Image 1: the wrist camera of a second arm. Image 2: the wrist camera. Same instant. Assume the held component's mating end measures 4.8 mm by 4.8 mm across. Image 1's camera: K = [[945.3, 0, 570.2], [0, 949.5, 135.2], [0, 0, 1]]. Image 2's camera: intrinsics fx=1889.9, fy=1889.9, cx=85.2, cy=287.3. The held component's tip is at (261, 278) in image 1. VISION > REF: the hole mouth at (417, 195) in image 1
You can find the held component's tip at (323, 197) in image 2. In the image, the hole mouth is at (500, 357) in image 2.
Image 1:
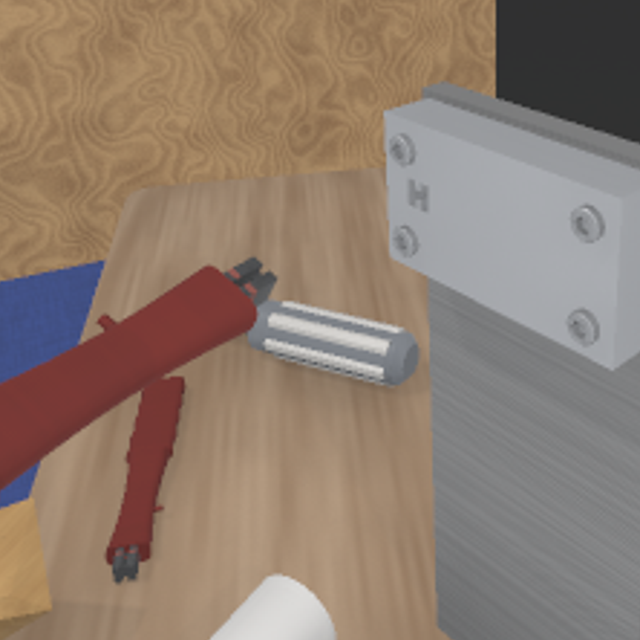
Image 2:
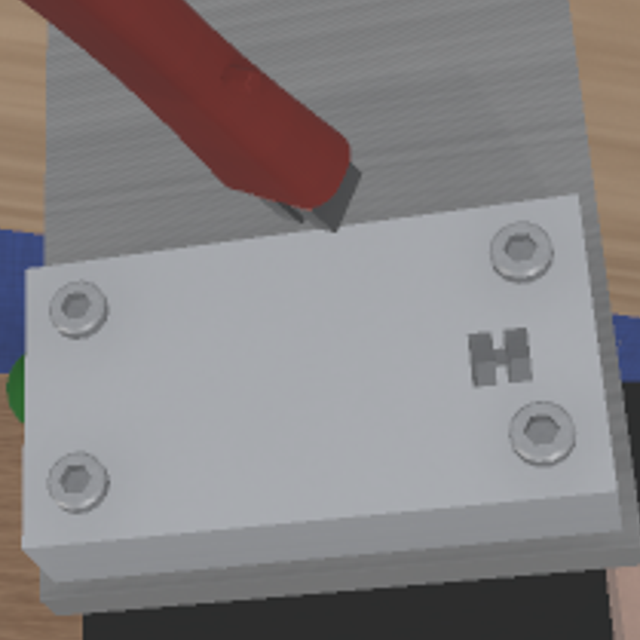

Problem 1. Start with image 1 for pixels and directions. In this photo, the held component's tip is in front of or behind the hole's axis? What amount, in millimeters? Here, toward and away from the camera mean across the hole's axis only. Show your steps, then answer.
Image 1: leading end at (261, 278), hole at (417, 195)
Image 2: leading end at (323, 197), hole at (500, 357)
Let g be the gap along the axis, d the offset away from image 1's camera, and s the offset downward in image 1
s ≈ 2.9 mm
In image 1 it looks 24.1 mm out along the axis: 0.81 g + 0.59 d - 0.01 s = 24.1
In image 2 it looks -9.4 mm across the axis (right is positive): 0.91 d - 0.41 s = -9.4
Solving: g = 36.4 mm, d = -9.0 mm
Answer: 9.0 mm in front
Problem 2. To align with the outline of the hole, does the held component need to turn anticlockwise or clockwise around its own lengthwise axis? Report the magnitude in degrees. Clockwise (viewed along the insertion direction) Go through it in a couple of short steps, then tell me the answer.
Across its leading end, its midline runs from (249, 267) to (273, 289)
Matched to the hole, that would run from (247, 274) to (274, 282)
So it's rolled about 30° clockwise
Answer: 30 deg anticlockwise
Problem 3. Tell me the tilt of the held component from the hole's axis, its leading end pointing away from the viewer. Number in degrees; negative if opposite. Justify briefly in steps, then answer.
If it were straight, the held component would be seen about 64° from end-on
It's seen about 50° from end-on
Its back end leans 64 - 50 = 14° toward the viewer, so its leading end points away from the viewer
Answer: +14
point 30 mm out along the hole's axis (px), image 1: (265, 254)
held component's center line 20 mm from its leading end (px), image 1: (145, 346)
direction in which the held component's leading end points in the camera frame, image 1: [0.42, -0.28, 0.86]
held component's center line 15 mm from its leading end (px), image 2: (223, 107)
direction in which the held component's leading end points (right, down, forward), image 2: [0.53, 0.36, 0.77]
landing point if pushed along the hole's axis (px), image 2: (396, 392)
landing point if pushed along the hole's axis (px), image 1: (454, 199)
